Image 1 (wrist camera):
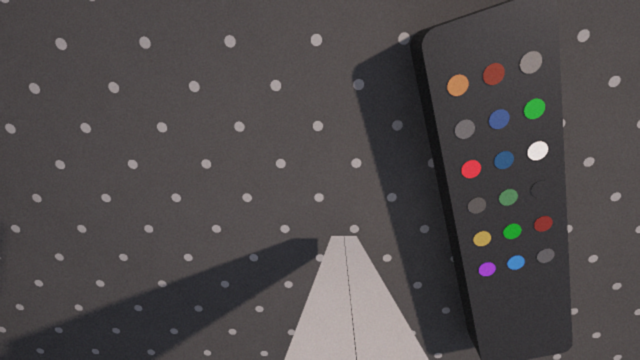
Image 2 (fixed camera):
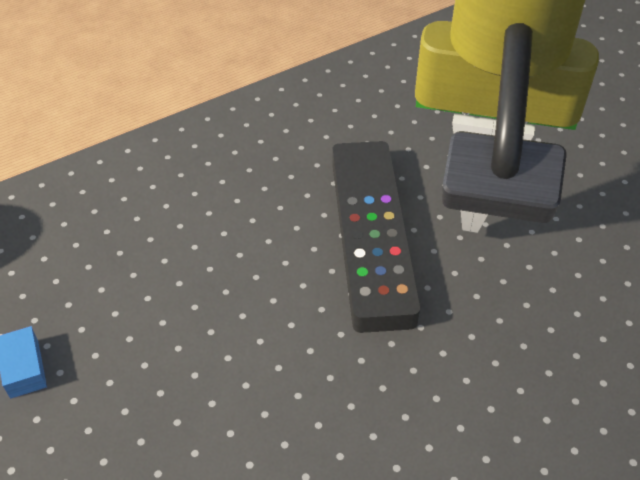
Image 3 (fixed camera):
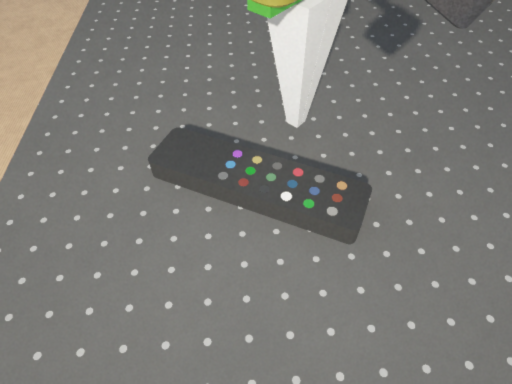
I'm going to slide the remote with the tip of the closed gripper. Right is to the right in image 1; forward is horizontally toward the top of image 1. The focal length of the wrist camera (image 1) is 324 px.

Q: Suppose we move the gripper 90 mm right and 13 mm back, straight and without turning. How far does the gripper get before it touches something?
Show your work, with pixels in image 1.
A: Path of the gripper's tip: (343, 244) to (544, 271)
Height above the table: 12 mm to 12 mm
After 45 mm, a finger hits the remote at (461, 253).
Answer: About 45 mm
